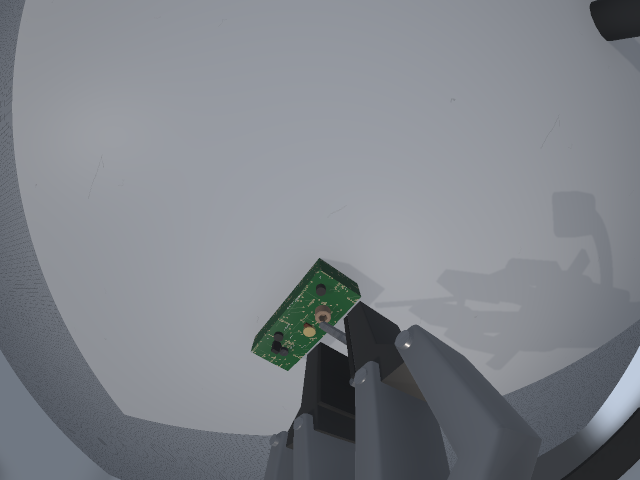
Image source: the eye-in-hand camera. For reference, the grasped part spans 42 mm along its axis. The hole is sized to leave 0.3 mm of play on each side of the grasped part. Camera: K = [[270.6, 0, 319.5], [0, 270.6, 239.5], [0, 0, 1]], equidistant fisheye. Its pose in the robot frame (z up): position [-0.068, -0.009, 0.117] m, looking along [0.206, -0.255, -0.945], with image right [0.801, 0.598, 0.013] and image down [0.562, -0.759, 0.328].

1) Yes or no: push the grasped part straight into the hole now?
No. Swing the grasped part's back end 26 degrees to the left and 17 degrees away from the viewer, pivoting on its leading end. Move the grasped part 2 mm away from the viewer. Then slide it straight in.
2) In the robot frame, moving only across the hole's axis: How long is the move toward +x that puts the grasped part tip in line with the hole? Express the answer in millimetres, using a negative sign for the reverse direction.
1
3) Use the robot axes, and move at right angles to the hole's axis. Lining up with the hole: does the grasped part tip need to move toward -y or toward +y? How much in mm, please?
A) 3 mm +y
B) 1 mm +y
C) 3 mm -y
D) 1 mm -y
D
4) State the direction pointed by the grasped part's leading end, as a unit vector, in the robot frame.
[-0.18, -0.48, -0.86]
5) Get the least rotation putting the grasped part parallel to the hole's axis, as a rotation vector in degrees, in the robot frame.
[29, -11, 0]
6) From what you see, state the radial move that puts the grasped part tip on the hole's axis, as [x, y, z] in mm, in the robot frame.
[1.5, -1.2, 0.0]
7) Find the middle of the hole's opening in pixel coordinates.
(322, 317)
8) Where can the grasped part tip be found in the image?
(322, 324)
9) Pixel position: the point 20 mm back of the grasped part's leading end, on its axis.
(343, 337)
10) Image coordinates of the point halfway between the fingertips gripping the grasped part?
(351, 341)
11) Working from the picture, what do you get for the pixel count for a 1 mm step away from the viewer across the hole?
1.5
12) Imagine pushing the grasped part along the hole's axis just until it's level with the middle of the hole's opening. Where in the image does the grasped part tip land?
(322, 315)
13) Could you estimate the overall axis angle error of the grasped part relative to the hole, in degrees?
31 degrees
